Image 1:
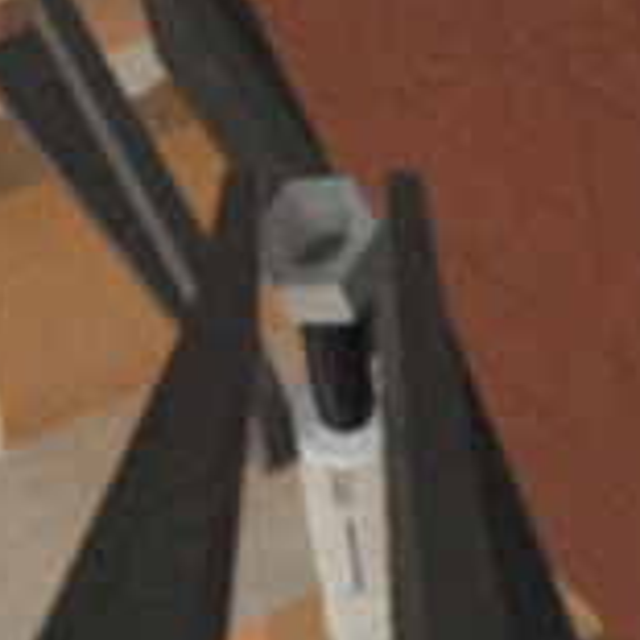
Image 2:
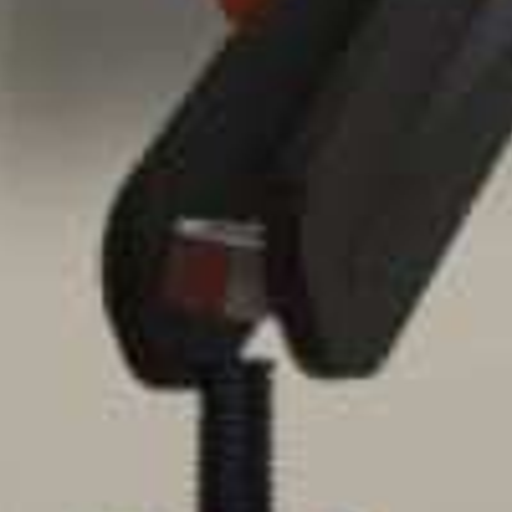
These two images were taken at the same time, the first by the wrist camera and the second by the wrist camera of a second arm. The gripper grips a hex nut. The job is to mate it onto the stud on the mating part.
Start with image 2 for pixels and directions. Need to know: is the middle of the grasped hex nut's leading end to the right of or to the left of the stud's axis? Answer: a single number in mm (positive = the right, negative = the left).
-0.4

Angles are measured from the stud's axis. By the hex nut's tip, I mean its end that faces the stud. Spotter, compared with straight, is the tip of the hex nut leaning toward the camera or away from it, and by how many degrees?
Away from the camera, 4°

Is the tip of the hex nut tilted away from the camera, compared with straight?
Yes

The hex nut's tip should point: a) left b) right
b
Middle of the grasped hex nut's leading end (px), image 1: (328, 267)
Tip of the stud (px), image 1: (328, 293)
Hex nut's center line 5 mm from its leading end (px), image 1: (317, 240)
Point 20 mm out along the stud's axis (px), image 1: (310, 181)
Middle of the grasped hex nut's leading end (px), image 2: (233, 305)
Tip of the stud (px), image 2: (236, 360)
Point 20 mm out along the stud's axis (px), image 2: (238, 145)
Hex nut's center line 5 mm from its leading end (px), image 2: (240, 252)
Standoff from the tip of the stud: 4.9 mm
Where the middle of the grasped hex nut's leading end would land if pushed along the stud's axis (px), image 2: (232, 360)
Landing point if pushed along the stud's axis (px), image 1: (332, 294)
